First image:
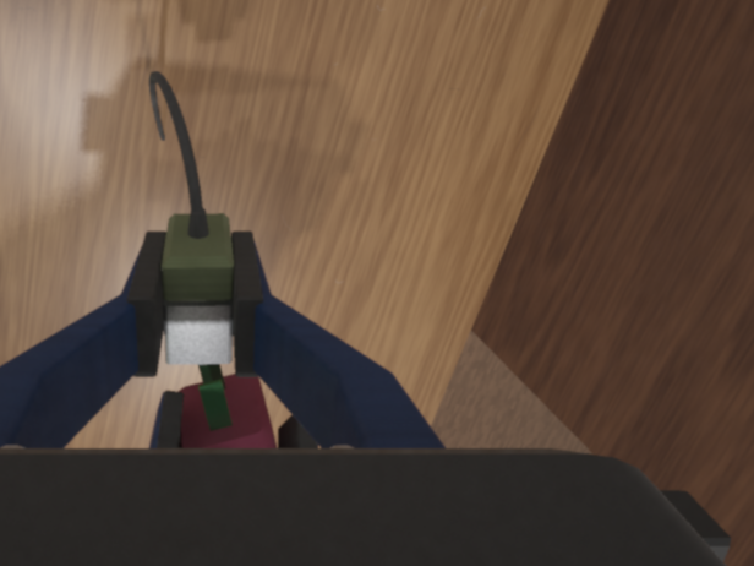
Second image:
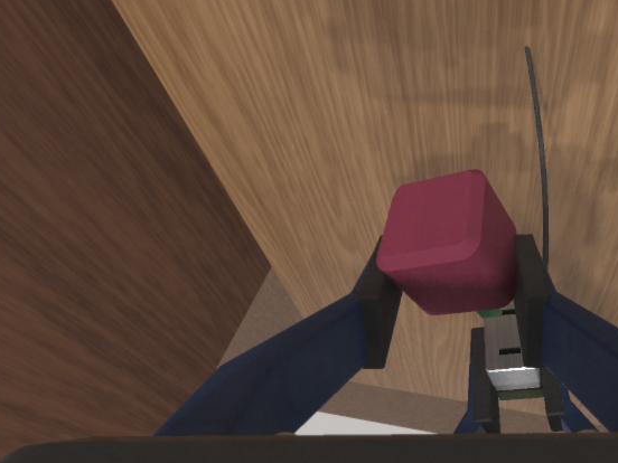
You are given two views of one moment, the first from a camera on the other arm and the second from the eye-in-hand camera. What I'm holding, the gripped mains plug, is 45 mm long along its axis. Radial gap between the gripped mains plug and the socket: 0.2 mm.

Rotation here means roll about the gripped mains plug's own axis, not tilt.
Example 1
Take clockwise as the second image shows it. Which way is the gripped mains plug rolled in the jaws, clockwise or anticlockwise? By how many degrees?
clockwise, 6°

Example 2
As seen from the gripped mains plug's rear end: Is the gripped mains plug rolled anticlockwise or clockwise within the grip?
clockwise

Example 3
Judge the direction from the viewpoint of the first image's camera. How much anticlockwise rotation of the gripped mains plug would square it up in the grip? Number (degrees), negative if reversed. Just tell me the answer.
-6

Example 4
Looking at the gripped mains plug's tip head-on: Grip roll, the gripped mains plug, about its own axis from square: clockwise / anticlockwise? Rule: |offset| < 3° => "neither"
anticlockwise
